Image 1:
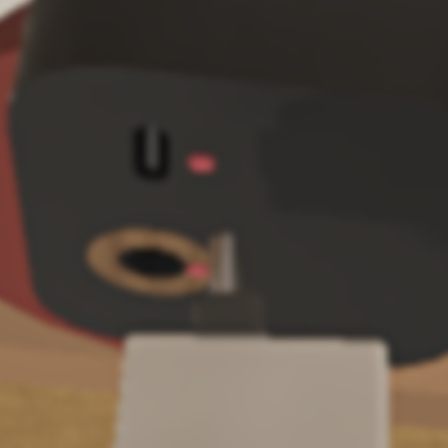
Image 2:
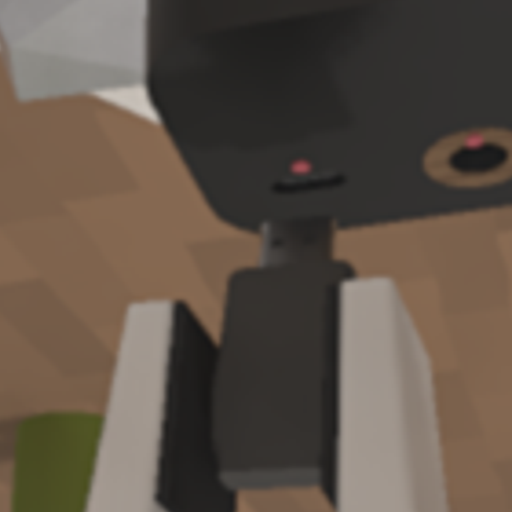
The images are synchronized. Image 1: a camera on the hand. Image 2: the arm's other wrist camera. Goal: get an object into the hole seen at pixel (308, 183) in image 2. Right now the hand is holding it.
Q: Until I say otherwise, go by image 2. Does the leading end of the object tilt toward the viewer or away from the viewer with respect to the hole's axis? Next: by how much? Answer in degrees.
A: 8.0 deg away
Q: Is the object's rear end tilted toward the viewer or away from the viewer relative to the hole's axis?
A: Toward
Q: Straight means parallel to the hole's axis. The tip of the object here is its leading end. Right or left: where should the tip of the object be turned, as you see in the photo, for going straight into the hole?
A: left
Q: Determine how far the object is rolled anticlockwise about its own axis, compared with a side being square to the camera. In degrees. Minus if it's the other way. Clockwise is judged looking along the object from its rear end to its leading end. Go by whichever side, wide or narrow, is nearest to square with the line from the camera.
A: 19.1
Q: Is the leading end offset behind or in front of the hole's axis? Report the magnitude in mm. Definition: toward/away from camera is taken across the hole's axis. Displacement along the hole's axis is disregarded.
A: 7.4 mm in front
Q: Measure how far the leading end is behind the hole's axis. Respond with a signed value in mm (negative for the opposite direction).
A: -7.4
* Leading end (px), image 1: (225, 260)
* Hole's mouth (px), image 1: (150, 154)
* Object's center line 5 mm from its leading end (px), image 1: (228, 311)
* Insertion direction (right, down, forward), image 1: [0.11, -0.85, 0.51]
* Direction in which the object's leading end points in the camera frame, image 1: [-0.05, -0.81, 0.59]
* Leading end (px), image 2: (299, 223)
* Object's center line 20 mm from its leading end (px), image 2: (283, 384)
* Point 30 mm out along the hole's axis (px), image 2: (323, 428)
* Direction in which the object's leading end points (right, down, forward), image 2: [0.10, -0.76, 0.64]
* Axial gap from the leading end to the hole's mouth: 9.4 mm
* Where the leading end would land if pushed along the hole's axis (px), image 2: (295, 151)
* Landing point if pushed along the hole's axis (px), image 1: (237, 164)
